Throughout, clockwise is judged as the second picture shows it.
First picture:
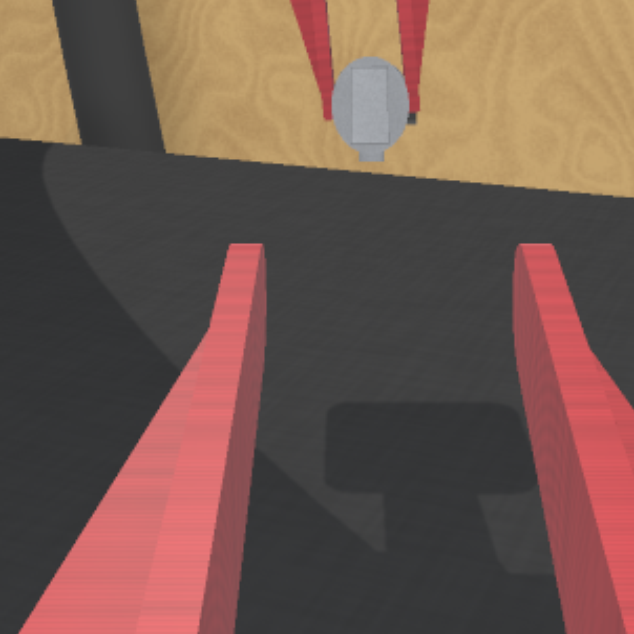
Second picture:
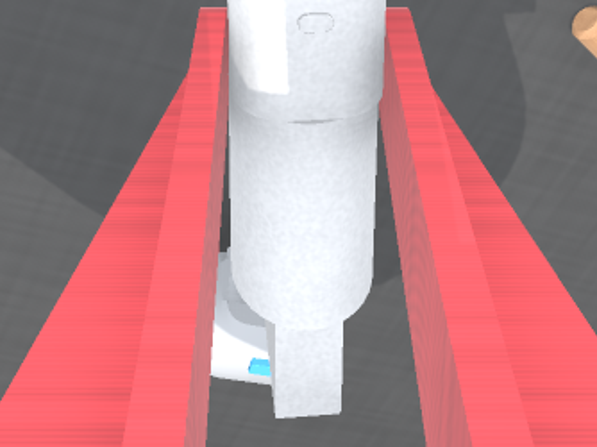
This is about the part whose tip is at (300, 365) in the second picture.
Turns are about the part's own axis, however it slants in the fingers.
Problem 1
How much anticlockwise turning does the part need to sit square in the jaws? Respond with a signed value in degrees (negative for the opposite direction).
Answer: -5
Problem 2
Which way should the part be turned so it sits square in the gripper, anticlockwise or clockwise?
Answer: clockwise
